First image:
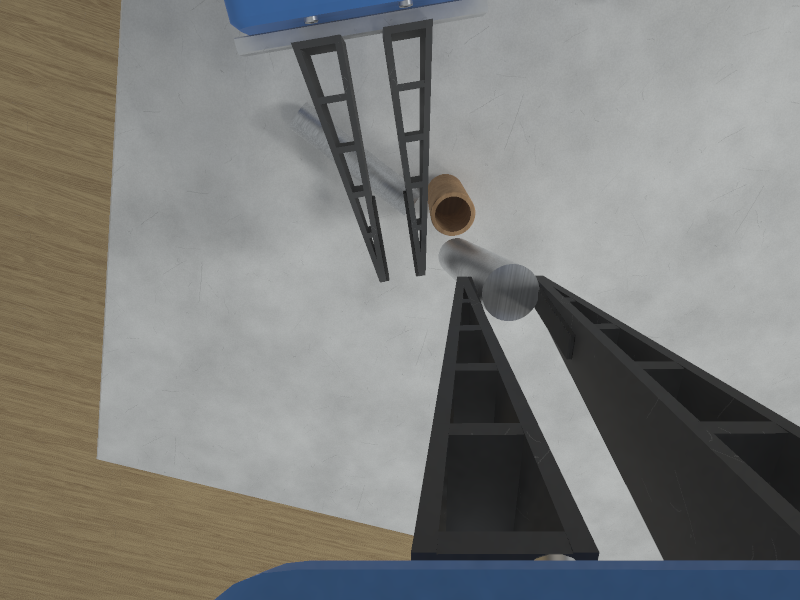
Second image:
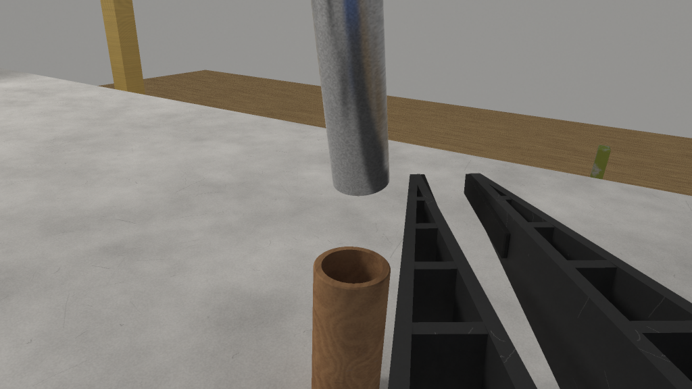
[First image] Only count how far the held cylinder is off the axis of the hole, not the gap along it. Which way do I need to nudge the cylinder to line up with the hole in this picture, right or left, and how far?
Right, 5 mm
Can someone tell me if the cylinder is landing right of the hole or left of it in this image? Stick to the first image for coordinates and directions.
It's landing left of it.
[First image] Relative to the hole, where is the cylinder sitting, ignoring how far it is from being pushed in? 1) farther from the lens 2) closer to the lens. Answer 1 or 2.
1
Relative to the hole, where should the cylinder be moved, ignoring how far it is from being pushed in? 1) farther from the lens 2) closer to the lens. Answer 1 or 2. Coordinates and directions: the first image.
2
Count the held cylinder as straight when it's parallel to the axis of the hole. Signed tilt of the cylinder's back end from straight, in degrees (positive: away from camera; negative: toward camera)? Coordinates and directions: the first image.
-9°
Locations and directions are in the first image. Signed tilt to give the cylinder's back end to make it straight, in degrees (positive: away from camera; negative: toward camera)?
+9°
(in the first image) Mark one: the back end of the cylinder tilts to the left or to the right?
right
